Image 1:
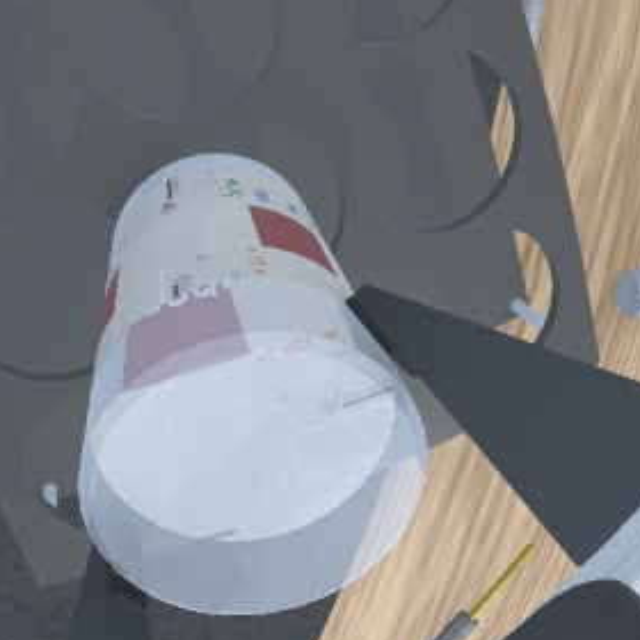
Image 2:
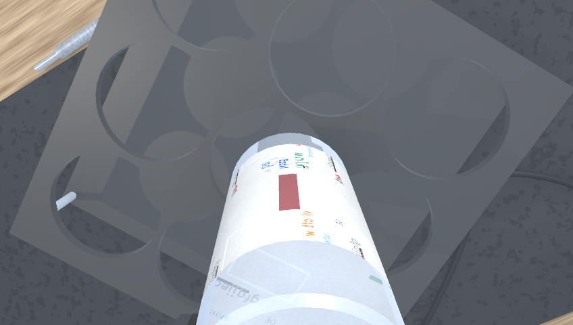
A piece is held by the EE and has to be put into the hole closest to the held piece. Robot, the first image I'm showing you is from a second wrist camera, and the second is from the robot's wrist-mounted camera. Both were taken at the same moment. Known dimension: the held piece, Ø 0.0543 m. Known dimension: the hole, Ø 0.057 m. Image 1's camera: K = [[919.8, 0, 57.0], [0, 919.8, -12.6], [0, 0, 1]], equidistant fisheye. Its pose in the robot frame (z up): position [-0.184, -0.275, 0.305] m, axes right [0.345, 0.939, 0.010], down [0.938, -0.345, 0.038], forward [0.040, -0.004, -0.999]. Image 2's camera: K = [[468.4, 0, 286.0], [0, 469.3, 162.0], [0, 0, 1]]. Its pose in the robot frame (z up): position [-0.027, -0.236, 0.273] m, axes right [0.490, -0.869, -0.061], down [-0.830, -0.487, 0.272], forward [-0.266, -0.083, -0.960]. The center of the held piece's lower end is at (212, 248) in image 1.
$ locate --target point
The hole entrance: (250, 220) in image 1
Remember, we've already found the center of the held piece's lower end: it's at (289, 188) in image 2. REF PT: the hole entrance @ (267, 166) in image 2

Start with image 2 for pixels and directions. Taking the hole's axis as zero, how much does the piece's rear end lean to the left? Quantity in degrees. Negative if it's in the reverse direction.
-5.5
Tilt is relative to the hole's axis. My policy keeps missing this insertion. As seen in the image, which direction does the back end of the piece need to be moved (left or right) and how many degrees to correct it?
Left, 5.5 degrees
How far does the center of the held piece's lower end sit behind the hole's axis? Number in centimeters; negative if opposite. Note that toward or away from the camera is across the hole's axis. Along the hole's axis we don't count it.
0.4
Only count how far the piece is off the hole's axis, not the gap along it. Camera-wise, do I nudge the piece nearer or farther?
nearer
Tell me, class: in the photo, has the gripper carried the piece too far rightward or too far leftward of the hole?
It has carried it too far rightward.
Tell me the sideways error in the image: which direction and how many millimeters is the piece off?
Right, 13 mm
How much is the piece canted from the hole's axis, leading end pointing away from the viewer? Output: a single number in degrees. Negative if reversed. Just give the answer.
-3.3
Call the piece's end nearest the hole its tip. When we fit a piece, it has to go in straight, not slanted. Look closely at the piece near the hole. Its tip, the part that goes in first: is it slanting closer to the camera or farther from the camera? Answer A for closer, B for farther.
A
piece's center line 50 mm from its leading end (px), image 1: (226, 320)
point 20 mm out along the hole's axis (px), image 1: (266, 241)
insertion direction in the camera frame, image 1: [-0.01, -0.04, 1.00]
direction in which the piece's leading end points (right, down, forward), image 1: [0.10, -0.05, 0.99]
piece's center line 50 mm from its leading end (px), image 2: (293, 243)
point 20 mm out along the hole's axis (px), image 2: (262, 179)
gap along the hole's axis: 1.1 cm
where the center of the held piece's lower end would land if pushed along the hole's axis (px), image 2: (291, 180)
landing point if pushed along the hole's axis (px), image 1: (205, 235)
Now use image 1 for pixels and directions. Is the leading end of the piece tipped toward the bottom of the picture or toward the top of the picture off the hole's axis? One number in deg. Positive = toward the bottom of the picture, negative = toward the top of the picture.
-0.5
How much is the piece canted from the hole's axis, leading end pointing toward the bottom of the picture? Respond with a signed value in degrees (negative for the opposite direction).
-0.5
